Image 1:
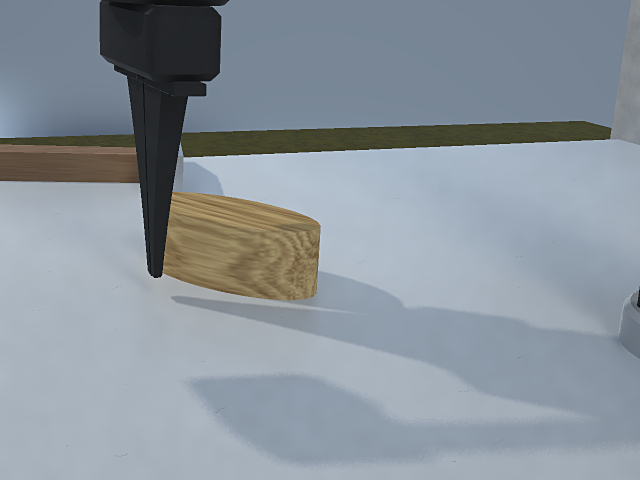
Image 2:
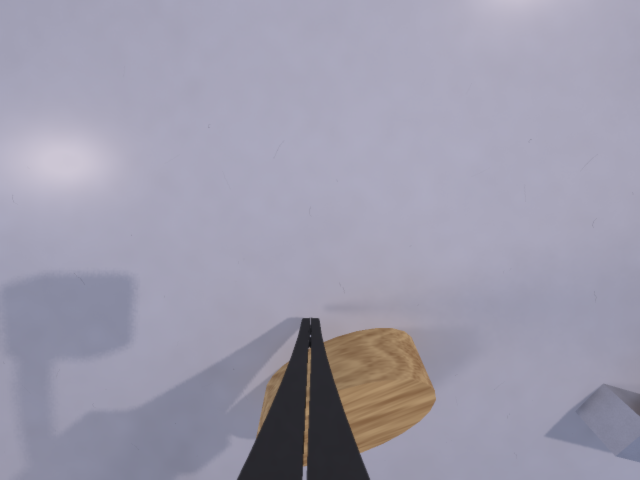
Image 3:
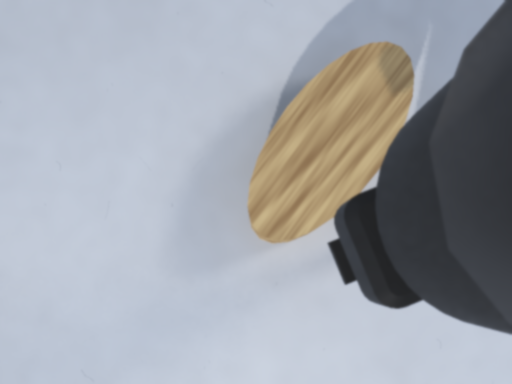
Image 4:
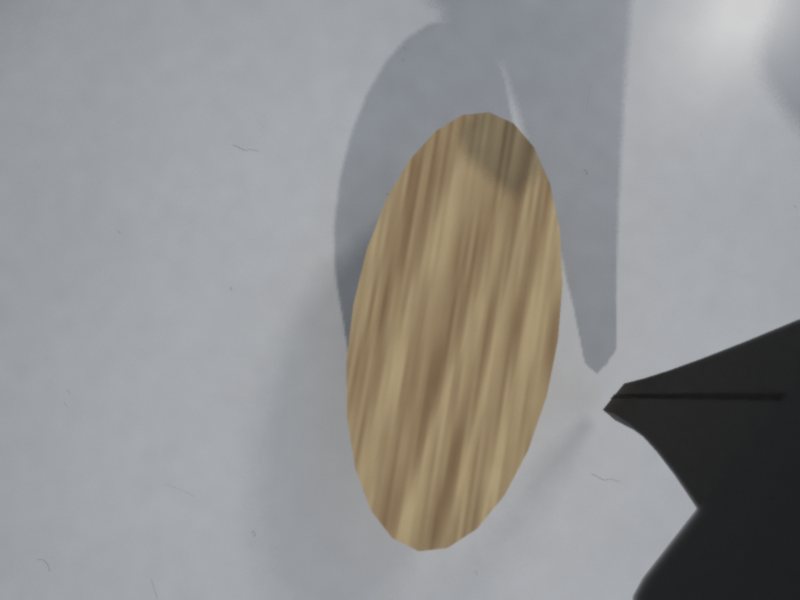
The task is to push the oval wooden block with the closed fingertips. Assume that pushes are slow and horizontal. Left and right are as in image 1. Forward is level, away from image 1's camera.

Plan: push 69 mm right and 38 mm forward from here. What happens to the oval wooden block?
It slides, and turns counterclockwise by about 40° (seen from above).
